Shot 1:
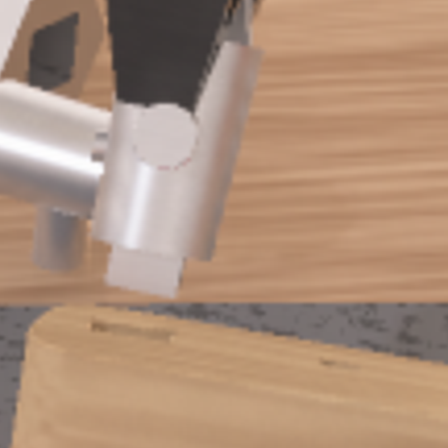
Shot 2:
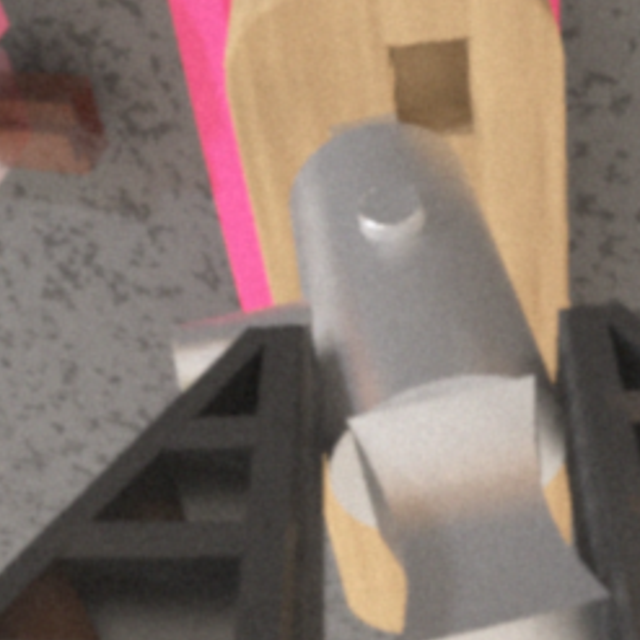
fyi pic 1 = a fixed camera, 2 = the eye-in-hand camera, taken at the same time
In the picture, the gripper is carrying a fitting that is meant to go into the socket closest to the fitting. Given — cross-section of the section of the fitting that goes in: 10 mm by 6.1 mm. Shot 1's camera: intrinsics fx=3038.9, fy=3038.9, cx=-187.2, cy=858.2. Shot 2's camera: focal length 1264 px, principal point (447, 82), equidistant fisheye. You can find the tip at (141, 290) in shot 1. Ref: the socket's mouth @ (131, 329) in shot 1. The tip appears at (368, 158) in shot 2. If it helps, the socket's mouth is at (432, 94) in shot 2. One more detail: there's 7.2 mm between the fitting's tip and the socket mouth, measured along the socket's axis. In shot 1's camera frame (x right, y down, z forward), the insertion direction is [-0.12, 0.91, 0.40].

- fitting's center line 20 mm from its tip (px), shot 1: (172, 146)
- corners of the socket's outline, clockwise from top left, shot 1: (96, 317), (173, 330), (166, 341), (87, 328)
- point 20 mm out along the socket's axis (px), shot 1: (153, 190)
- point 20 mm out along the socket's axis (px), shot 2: (448, 233)
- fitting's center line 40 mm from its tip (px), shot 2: (467, 516)
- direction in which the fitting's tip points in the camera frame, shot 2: [-0.22, -0.58, 0.78]
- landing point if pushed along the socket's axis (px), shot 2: (367, 111)
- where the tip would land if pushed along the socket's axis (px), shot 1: (133, 340)
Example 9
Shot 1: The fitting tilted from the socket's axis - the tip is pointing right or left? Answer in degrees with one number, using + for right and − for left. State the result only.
-3
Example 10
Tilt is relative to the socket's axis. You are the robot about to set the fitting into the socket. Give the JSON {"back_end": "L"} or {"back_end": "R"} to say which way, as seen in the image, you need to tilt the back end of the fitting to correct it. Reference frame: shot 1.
{"back_end": "L"}
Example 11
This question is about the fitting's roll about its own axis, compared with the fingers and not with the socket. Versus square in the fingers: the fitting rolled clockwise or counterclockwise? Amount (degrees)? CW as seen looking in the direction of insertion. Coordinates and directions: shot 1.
counterclockwise, 4°
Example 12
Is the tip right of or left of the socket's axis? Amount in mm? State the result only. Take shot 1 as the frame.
right, 0.5 mm
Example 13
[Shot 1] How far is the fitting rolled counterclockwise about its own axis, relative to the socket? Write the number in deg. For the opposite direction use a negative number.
+2
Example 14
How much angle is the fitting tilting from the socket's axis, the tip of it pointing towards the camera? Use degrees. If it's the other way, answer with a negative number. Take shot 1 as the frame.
+8
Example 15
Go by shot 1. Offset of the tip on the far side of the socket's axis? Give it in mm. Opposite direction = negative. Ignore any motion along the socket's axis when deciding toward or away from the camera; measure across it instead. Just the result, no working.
-6.6
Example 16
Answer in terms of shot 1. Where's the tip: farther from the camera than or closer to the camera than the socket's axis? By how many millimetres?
closer, 6.6 mm
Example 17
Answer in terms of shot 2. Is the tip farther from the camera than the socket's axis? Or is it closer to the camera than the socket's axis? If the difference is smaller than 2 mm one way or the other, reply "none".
none
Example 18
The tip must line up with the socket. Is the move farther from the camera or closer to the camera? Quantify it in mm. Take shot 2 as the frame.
closer, 1.5 mm
